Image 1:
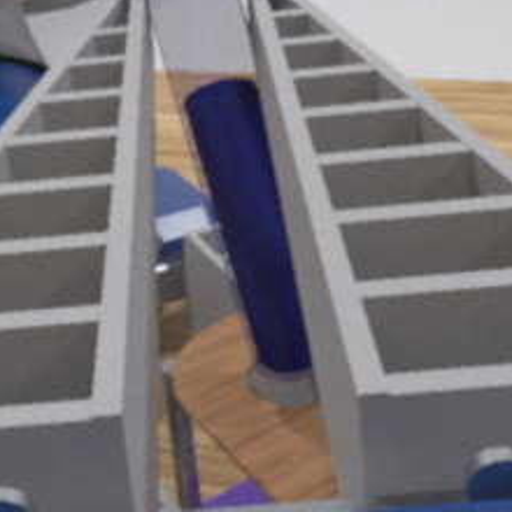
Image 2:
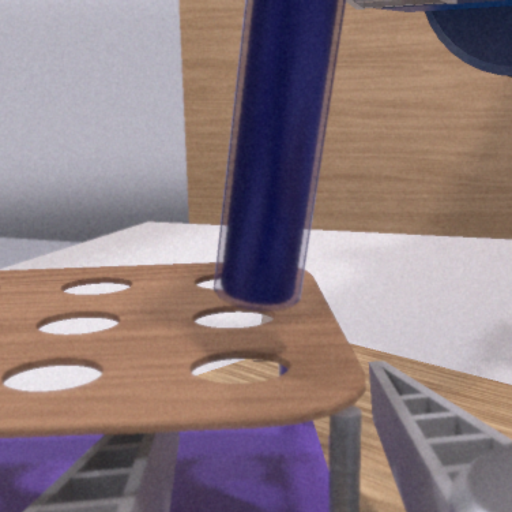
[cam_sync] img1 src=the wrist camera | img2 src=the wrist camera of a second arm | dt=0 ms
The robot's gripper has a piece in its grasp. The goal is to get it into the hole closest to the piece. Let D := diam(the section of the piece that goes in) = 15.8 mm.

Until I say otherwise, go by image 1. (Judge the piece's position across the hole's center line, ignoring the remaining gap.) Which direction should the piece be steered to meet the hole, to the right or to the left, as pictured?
It should be steered to the left.
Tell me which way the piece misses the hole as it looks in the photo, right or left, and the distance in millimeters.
Right, 1 millimeter
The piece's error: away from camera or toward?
Toward the camera.
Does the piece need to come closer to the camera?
No.
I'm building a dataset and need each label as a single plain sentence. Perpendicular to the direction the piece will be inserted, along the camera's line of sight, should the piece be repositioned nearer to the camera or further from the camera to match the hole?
It should be repositioned further from the camera.
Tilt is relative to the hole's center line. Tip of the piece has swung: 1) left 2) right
2
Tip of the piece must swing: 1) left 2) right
1
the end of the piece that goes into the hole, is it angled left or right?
right
